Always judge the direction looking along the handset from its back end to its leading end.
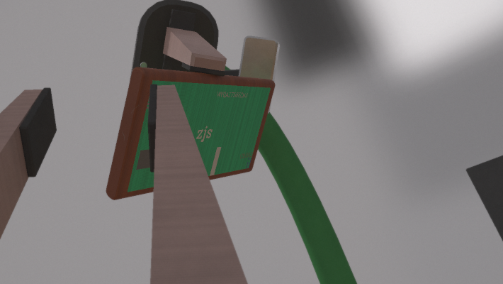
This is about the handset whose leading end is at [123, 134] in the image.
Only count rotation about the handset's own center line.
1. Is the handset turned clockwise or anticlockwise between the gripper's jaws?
Anticlockwise
